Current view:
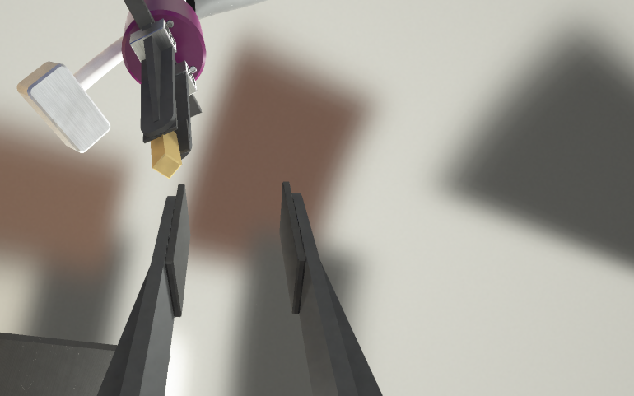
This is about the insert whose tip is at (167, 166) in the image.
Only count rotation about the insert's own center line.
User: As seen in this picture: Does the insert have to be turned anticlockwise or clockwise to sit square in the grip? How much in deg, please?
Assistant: Clockwise, 24°
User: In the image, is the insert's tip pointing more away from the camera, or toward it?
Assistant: Toward
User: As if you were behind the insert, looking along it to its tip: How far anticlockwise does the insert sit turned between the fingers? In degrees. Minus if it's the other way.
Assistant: -24
